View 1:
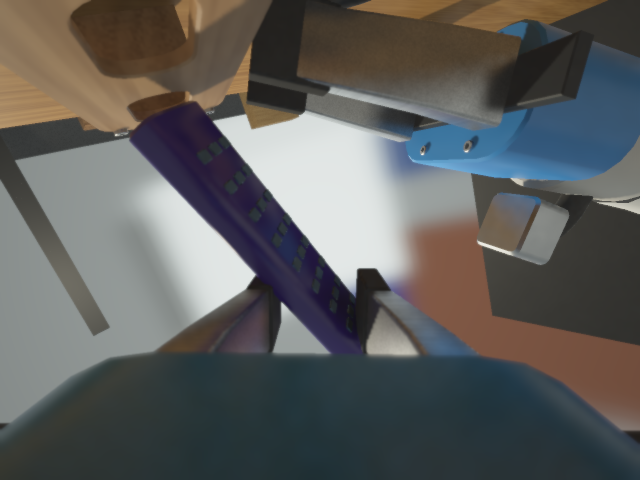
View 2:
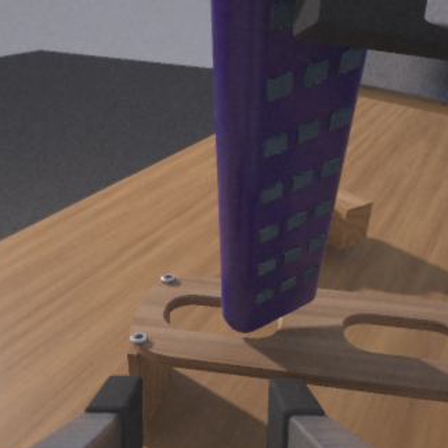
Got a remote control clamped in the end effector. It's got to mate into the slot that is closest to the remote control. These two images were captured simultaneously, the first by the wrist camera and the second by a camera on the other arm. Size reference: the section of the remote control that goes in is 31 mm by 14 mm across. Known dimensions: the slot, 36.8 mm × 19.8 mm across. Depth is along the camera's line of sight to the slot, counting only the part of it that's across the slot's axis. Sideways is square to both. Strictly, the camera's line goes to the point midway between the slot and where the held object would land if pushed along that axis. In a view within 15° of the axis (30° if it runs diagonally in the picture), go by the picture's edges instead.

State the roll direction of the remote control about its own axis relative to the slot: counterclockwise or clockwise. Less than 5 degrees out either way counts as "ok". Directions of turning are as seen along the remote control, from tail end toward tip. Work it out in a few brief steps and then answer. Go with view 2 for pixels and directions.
Across its tip, its midline runs from x=230, y=323 to x=306, y=284
Matched to the slot, that would run from x=224, y=298 to x=315, y=308
So it's rolled about 40° counterclockwise
Final answer: Counterclockwise

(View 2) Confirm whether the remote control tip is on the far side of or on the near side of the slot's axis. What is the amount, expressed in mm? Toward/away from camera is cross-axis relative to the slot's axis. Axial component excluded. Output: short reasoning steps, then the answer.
View 2: tip at x=269, y=303, slot at x=222, y=315
View 1: tip at x=163, y=116, slot at x=162, y=108
Let g be the gap along the axis, d the offset away from view 2's camera, and s the offset to the right in view 2
s ≈ 14.6 mm
In view 2 it looks 4.1 mm out along the axis: 0.83 g + 0.56 d - 0.03 s = 4.1
In view 1 it looks -0.7 mm across the axis (right is positive): -1.0 d - 0.05 s = -0.7
Solving: g = 5.5 mm, d = 0.0 mm
Final answer: 0.0 mm

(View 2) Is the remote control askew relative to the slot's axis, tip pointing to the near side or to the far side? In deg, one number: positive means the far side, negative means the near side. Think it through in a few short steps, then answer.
If it were straight, the remote control would be seen about 58° from end-on
It's seen about 37° from end-on
Its tail end leans 58 - 37 = 21° to the near side, so its tip points to the far side
Final answer: 21

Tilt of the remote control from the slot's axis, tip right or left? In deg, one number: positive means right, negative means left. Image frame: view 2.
1

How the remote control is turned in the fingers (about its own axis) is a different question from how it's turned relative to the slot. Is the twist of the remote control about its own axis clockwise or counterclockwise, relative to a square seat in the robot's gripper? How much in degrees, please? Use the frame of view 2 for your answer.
11 degrees counterclockwise
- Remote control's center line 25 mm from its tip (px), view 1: x=217, y=179
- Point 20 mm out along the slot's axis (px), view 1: x=184, y=163
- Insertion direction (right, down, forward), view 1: [-0.28, -0.91, -0.29]
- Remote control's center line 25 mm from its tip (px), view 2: x=274, y=248
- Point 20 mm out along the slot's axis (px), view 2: x=224, y=259
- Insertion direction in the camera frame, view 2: [-0.01, 0.81, 0.59]
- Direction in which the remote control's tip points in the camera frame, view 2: [0.05, 0.56, 0.83]
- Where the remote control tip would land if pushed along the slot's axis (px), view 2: x=267, y=318
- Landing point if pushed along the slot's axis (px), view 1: x=155, y=99

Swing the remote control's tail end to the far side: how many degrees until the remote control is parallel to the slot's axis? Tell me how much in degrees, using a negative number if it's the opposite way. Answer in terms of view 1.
0
